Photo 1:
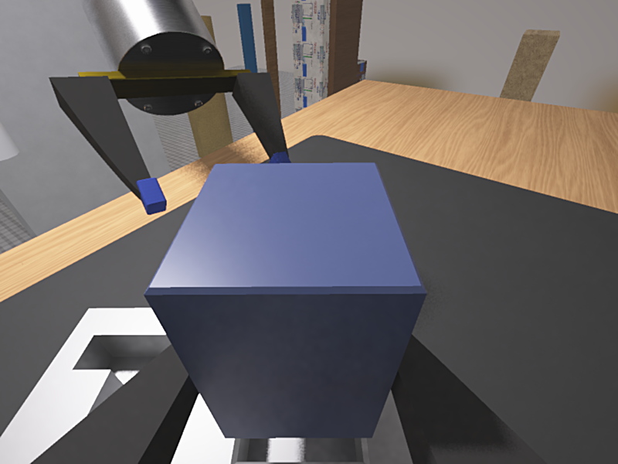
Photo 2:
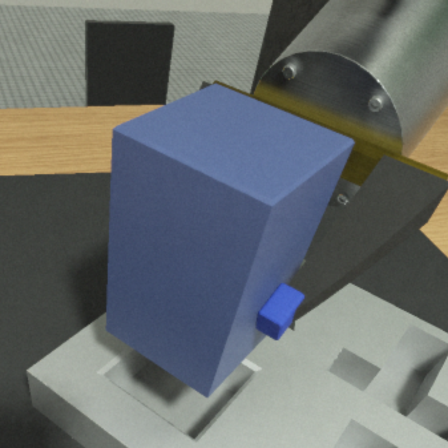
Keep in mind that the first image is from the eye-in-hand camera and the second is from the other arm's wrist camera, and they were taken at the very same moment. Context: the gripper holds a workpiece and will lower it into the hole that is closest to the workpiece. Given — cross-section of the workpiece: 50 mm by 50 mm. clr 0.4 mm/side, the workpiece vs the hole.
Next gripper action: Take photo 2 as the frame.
It's lined up and straight, so guide it straight in.
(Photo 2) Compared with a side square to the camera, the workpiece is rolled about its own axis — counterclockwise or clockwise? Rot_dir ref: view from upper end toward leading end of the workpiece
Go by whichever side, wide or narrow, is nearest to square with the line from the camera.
clockwise
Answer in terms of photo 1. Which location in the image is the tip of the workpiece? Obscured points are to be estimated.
[300, 366]
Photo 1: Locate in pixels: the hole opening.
[301, 392]
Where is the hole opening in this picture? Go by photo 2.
[181, 370]
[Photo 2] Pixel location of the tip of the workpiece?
[191, 331]
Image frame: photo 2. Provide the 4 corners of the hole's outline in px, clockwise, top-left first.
[103, 371], [171, 315], [256, 368], [195, 437]
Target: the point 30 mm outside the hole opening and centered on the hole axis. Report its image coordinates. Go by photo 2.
[193, 322]
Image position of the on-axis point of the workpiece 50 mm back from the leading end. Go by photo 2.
[217, 223]
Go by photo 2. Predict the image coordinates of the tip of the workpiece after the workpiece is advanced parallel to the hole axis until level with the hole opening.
[181, 370]
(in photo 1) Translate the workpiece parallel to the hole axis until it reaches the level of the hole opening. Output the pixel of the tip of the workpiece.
[301, 393]
